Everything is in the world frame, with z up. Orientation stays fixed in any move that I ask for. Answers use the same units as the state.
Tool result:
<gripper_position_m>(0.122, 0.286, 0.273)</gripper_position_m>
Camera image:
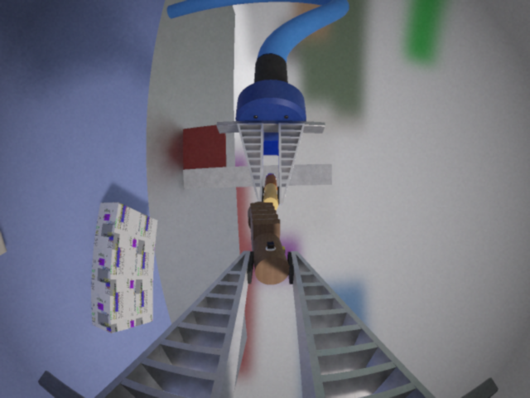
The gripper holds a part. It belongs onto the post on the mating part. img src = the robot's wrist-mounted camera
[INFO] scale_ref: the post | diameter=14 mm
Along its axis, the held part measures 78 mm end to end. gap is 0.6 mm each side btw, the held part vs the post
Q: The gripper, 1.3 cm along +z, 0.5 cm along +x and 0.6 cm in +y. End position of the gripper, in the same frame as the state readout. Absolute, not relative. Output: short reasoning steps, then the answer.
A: Now at (0.122, 0.286, 0.273)
Move by (0.005, 0.006, 0.013)
x: 0.122 + 0.005 = 0.127
y: 0.286 + 0.006 = 0.292
z: 0.273 + 0.013 = 0.286
Answer: (0.127, 0.292, 0.286)
